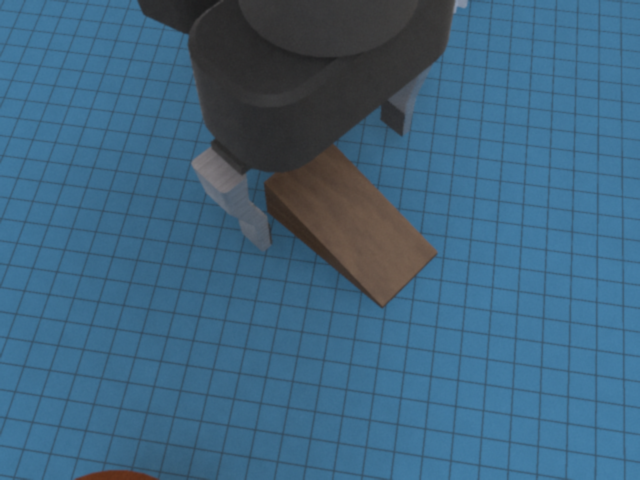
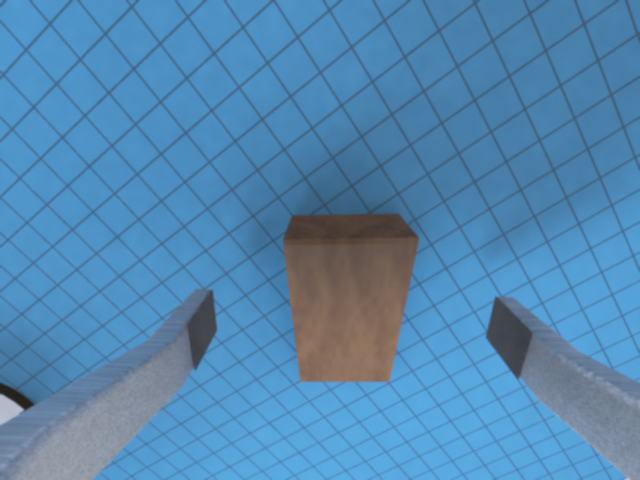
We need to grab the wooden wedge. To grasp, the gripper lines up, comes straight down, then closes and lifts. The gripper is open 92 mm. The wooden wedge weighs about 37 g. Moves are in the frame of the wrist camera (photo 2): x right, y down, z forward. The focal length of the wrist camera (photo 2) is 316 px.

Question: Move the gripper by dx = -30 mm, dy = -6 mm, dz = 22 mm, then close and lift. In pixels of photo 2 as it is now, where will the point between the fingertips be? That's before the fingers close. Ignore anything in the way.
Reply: (273, 285)

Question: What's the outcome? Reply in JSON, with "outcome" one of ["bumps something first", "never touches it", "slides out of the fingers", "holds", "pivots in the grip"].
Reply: {"outcome": "bumps something first"}

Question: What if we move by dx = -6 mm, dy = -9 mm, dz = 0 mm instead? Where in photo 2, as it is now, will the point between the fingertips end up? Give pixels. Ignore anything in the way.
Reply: (335, 286)
